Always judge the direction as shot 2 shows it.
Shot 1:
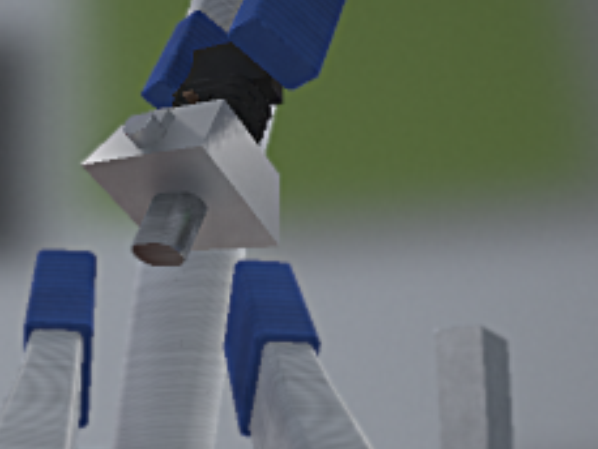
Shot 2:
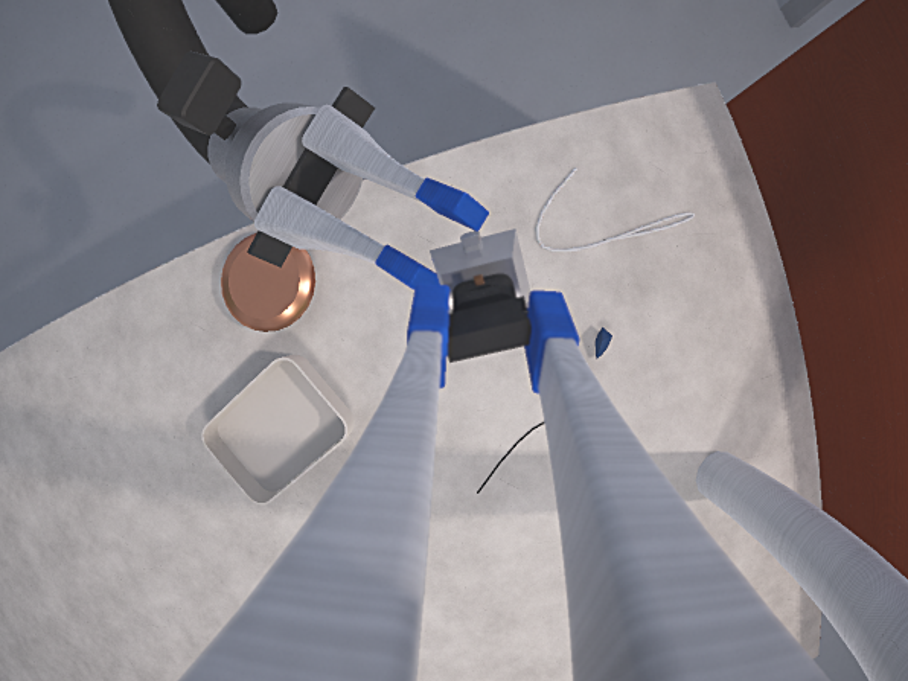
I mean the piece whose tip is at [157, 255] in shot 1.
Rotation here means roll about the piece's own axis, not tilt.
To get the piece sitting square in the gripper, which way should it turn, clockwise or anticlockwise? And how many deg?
clockwise, 18 deg

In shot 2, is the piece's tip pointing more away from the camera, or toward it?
away
